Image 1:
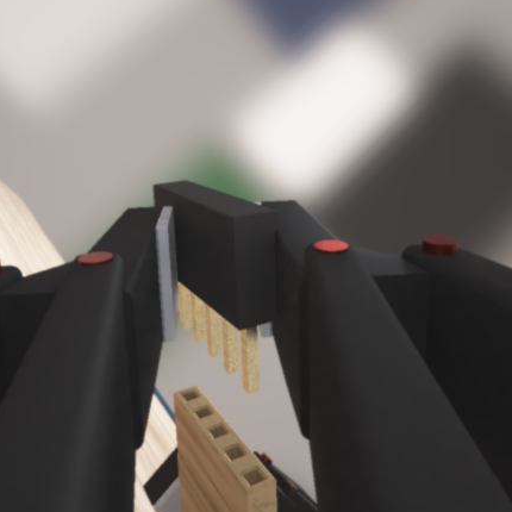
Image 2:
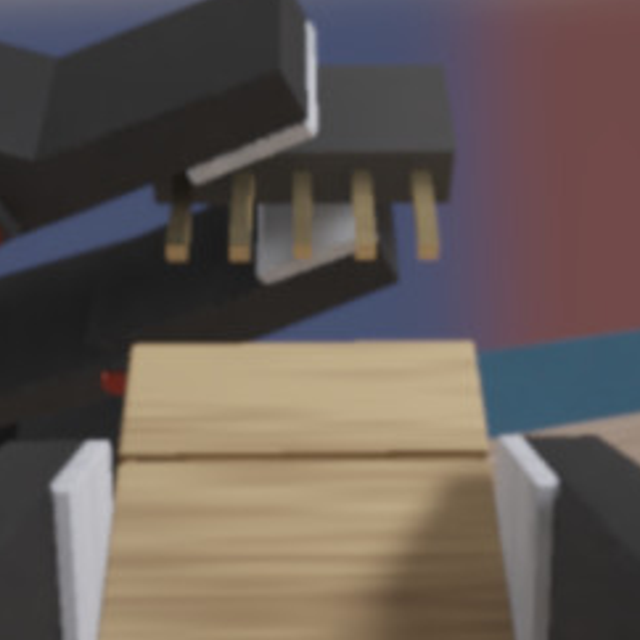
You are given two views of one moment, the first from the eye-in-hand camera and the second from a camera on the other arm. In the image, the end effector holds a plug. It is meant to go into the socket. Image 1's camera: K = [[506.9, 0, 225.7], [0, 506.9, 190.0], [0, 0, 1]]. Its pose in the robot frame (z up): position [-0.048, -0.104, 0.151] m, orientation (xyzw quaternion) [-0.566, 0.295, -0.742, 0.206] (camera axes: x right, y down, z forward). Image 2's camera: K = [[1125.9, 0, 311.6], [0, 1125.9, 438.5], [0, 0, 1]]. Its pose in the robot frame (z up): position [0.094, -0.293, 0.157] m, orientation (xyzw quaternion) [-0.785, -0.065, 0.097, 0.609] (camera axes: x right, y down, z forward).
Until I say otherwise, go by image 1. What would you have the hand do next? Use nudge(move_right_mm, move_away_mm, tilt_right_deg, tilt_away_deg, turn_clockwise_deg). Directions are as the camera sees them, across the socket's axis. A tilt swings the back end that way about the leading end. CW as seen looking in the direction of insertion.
nudge(-0.2, -0.3, 0, 0, 0)

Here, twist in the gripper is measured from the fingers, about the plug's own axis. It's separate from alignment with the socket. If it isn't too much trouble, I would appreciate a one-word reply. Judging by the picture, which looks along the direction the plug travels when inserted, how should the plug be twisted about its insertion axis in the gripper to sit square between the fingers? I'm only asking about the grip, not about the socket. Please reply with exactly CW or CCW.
CW

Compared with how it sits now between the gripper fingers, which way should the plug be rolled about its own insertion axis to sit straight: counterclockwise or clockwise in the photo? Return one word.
clockwise

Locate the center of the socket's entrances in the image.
(217, 430)

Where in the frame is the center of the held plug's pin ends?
(215, 353)

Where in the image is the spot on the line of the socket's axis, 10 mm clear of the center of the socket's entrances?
(216, 390)

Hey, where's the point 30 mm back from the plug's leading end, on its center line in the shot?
(207, 223)

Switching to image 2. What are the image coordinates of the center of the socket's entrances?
(302, 362)

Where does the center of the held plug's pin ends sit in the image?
(302, 252)

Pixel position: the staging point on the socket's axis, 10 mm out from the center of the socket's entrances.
(301, 302)

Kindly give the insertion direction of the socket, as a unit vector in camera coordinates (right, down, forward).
[0.01, 0.77, -0.64]

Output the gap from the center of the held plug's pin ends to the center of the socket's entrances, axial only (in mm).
18.9 mm

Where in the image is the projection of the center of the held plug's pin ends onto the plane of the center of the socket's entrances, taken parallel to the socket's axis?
(303, 360)

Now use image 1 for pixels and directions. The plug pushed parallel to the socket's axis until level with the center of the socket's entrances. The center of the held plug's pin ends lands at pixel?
(218, 429)

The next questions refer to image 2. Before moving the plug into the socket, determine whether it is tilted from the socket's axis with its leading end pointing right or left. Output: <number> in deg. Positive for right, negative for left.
0
